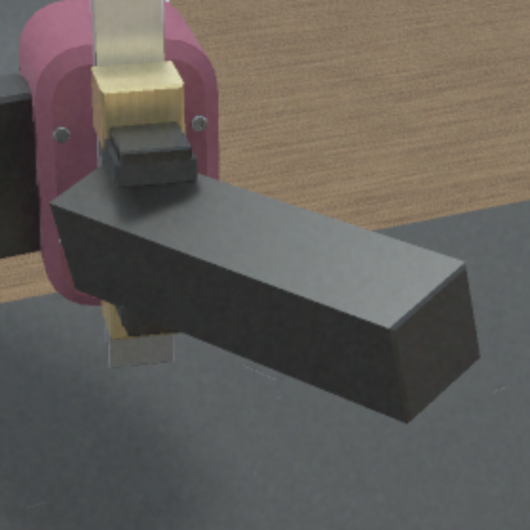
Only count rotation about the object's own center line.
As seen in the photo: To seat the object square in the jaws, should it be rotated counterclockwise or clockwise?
clockwise
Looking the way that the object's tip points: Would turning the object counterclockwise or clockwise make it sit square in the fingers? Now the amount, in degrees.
counterclockwise, 15°
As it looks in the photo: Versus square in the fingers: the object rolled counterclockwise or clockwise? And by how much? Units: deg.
counterclockwise, 15°
